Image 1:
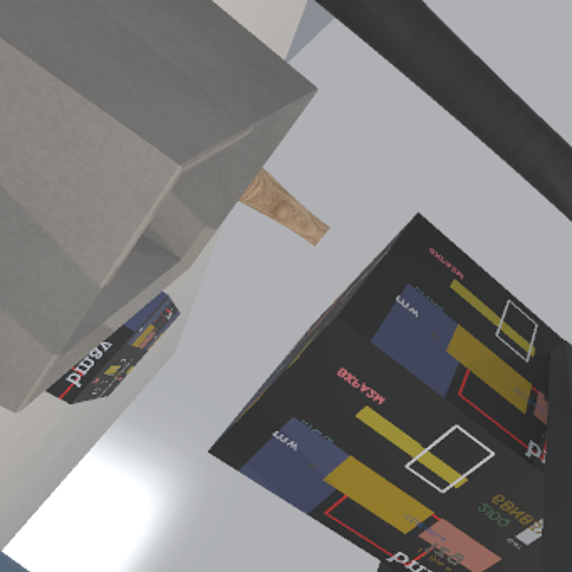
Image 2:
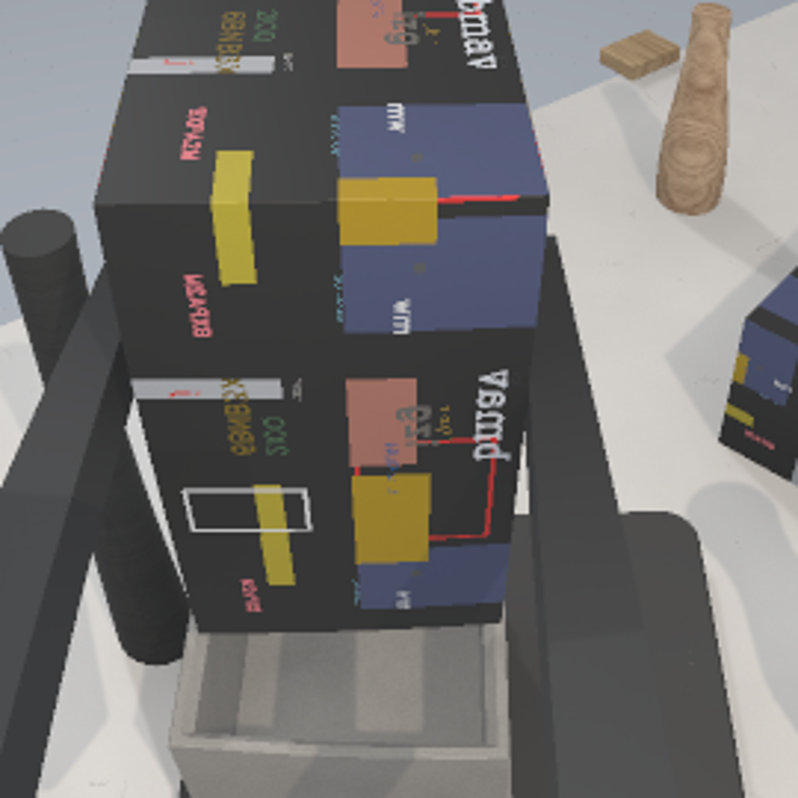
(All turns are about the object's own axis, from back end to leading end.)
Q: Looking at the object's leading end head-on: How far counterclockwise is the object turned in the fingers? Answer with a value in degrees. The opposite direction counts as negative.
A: -5
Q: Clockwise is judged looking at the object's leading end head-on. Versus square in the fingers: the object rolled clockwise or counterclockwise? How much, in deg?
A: Clockwise, 5°
